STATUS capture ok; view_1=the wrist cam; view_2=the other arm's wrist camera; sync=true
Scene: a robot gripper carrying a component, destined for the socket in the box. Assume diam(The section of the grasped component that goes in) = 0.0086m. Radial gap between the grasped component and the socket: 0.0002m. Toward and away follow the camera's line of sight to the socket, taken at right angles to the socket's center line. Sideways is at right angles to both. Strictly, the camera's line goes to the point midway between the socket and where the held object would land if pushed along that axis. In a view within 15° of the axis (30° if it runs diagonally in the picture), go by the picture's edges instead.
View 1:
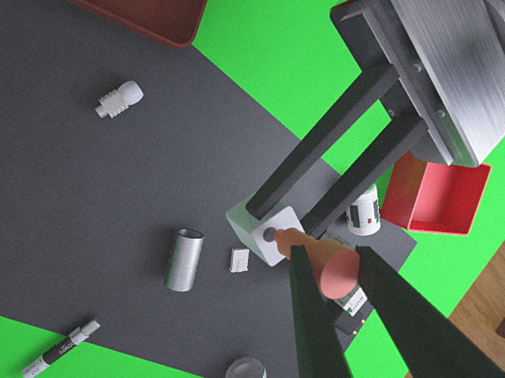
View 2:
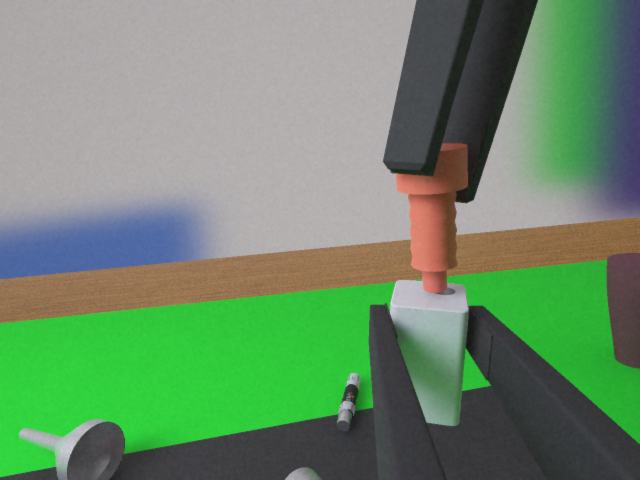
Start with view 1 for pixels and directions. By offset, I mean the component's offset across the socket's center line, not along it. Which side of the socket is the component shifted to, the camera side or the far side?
The far side, 4.4 mm.
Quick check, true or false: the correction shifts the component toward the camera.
True
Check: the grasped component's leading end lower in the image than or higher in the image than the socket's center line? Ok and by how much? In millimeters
2.5 mm higher
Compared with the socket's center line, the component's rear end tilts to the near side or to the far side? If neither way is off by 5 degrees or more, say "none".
far side
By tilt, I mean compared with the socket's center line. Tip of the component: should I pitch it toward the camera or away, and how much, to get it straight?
Away, 6°
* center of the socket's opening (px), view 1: (270, 234)
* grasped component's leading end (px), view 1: (279, 235)
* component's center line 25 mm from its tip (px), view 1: (307, 252)
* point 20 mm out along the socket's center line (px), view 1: (287, 246)
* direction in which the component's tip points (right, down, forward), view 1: [-0.49, -0.23, 0.84]
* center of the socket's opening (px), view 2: (443, 290)
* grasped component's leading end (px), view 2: (435, 288)
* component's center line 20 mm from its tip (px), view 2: (433, 235)
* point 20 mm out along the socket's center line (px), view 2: (447, 238)
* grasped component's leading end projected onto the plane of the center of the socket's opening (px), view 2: (434, 293)
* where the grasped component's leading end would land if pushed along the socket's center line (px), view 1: (278, 234)
